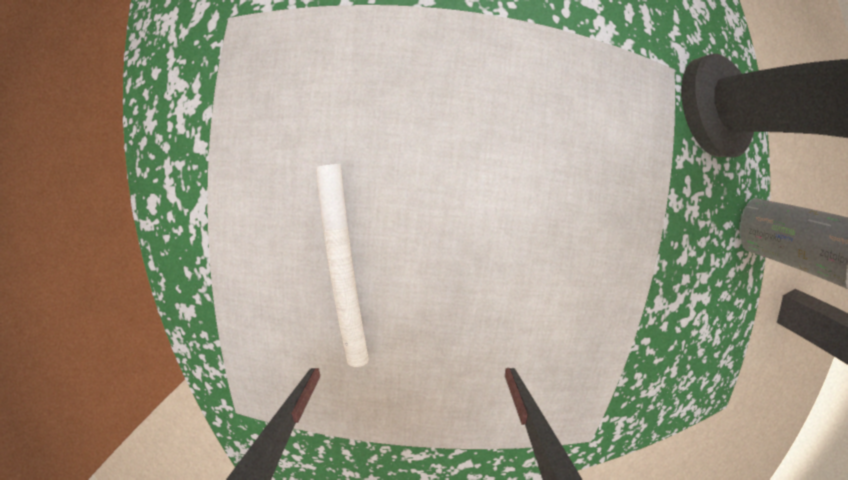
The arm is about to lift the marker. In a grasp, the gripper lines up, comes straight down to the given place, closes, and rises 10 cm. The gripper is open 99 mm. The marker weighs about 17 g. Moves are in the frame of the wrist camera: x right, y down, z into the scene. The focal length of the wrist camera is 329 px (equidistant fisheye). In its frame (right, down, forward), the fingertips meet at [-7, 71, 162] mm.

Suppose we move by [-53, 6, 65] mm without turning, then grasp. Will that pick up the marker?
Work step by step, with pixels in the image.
Open fingertips: [281, 341] and [409, 346]
Their height above the table: 7 mm
Way in: clear.
The fingers overlap it by 9 mm from their tips.
Width at the pads: 15 mm
Once gripped, the pads press on it head-on.
Weight: about 17 g
Center of mass: [341, 271], 58 mm horizontally from the middle of where it's gripped
The pads can hold that.
Answer: Yes

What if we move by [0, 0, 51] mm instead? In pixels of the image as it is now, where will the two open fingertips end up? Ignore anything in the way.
[342, 344] and [487, 343]

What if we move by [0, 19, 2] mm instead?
[324, 401] and [501, 401]
